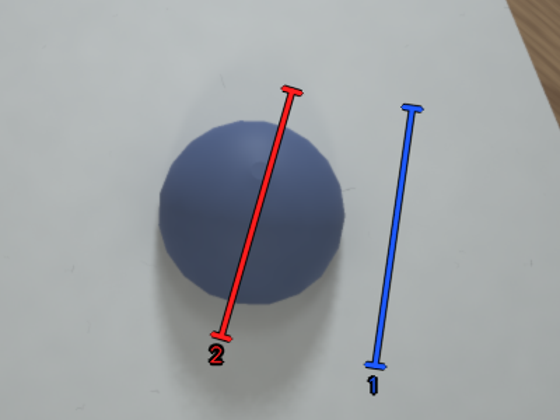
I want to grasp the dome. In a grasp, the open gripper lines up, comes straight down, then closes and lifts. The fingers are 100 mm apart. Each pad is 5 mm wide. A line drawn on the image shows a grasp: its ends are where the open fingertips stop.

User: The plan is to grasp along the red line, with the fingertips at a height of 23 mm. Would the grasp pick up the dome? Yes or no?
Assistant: No
